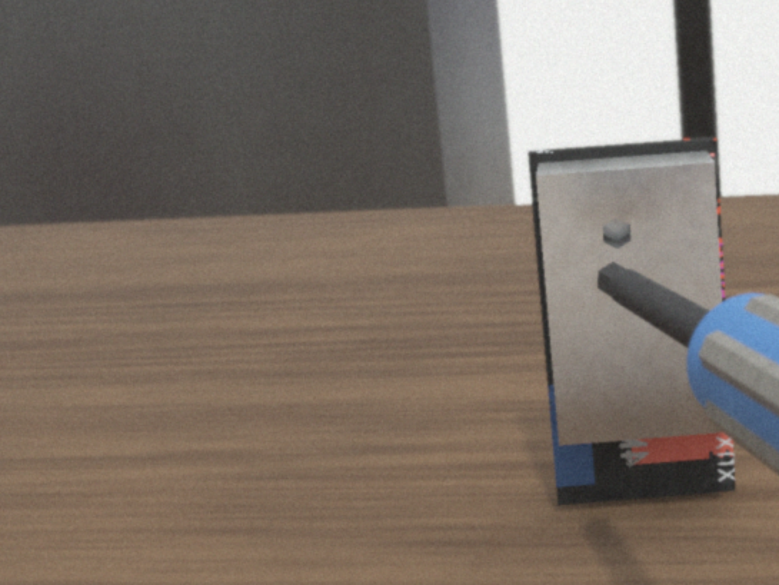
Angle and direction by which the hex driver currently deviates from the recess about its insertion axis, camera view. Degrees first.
5° clockwise

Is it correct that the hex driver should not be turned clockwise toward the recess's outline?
Yes

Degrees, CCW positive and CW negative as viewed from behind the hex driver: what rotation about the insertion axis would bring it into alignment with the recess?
5°

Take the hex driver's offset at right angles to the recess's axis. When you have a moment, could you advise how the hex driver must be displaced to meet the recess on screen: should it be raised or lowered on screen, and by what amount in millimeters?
Raised, 0.9 mm

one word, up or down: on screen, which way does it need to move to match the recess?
up

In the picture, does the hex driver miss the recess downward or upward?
It misses downward in the picture.

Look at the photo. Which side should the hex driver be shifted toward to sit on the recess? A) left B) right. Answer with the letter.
B

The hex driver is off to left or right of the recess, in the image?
Left

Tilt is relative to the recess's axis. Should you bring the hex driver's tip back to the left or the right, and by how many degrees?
The right, 14°

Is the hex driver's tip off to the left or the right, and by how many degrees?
The left, 14°

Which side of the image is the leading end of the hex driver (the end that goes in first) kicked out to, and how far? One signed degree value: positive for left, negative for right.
14°

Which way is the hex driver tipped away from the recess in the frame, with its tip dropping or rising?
dropping

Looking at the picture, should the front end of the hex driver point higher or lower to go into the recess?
higher
